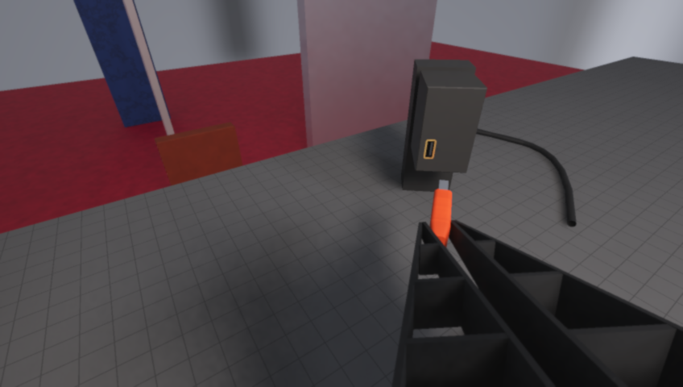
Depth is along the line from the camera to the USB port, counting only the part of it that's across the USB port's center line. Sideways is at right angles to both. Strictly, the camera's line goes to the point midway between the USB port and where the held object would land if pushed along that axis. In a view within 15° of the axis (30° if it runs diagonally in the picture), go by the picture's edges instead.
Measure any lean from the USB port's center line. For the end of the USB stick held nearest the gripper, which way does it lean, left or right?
left
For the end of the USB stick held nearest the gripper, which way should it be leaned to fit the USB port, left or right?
right
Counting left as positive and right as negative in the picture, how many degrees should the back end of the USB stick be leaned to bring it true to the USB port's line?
-11.2°
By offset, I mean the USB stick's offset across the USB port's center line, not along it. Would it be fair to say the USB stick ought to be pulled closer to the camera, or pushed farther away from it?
pushed
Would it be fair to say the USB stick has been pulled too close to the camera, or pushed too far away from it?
pulled
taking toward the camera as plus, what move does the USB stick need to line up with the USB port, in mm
-6 mm
